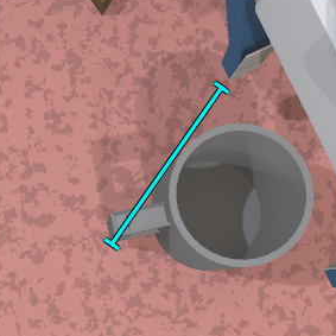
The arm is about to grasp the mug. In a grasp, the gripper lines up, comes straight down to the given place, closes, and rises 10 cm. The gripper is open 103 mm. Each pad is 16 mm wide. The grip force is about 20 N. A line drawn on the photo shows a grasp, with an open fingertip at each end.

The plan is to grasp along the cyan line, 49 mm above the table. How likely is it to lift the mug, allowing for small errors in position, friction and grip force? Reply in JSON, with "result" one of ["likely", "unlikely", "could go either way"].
{"result": "likely"}
